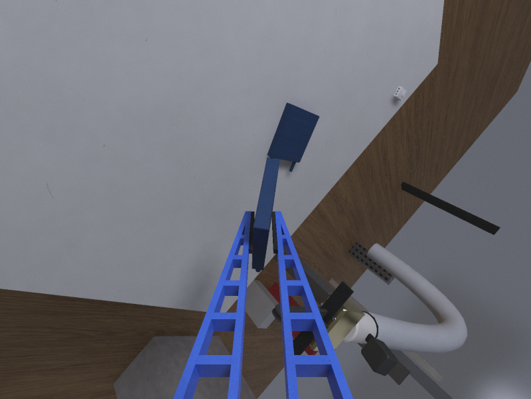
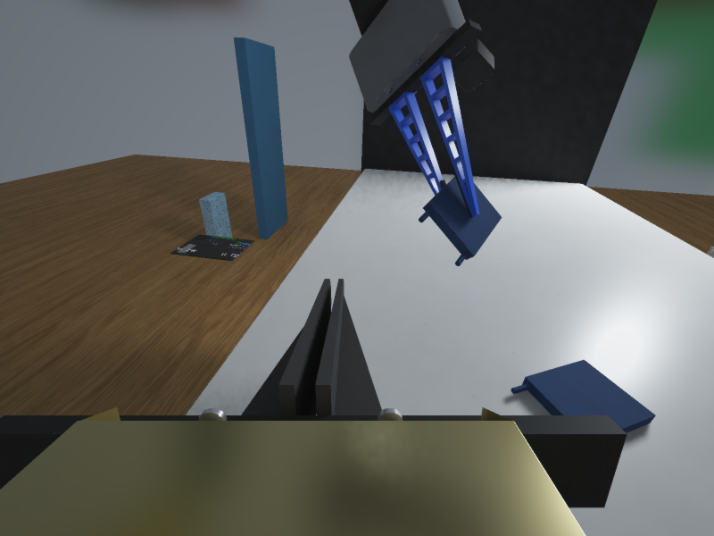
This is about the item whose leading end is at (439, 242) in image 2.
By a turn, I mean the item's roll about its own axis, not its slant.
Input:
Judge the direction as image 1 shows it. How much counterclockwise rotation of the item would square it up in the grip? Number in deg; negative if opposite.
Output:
9

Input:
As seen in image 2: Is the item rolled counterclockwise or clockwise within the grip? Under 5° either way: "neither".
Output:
Counterclockwise

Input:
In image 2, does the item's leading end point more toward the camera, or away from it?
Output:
Toward

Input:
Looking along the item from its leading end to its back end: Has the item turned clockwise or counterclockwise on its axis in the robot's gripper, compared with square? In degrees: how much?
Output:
Counterclockwise, 9°
